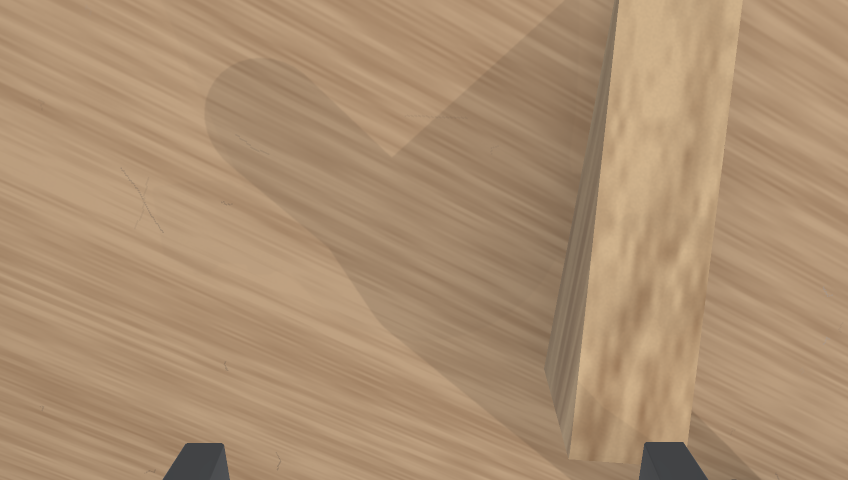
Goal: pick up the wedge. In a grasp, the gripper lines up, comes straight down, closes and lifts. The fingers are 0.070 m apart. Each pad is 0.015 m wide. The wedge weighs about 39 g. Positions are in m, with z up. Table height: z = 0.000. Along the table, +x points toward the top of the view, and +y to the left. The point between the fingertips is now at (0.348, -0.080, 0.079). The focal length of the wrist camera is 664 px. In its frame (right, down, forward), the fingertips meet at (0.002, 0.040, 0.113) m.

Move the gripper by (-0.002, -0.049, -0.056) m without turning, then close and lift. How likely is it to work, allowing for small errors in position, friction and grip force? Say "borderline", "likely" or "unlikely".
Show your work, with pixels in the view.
Open fingertips: (488, 319) and (771, 317)
Their height above the table: 0.023 m
Way in: clear.
The fingers overlap it by 0.008 m from their tips.
Width at the pads: 0.029 m
Once gripped, the pads press on it about 5° from head-on.
Weight: about 39 g
Center of mass: (630, 278), 0.007 m horizontally from the middle of where it's gripped
The pads can hold that.
Answer: likely
